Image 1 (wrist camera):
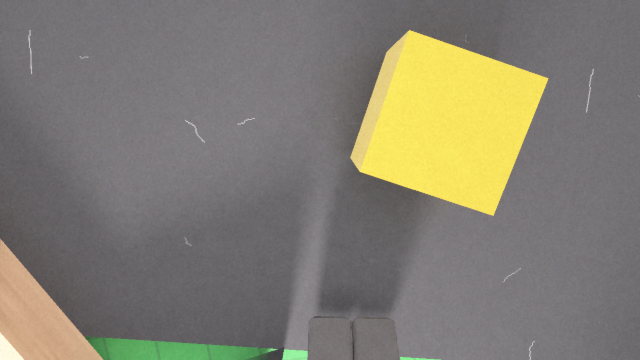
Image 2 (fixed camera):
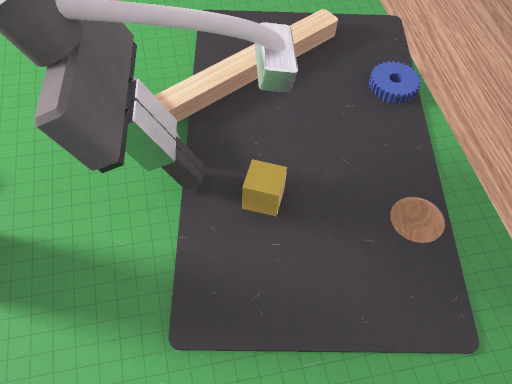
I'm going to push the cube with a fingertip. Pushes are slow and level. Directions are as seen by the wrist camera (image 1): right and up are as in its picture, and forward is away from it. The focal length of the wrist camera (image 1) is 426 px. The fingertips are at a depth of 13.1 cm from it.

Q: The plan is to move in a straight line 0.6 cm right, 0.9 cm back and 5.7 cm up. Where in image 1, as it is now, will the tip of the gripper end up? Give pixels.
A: (373, 147)

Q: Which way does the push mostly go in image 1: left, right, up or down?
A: up

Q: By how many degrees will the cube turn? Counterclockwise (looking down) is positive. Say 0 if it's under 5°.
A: -13
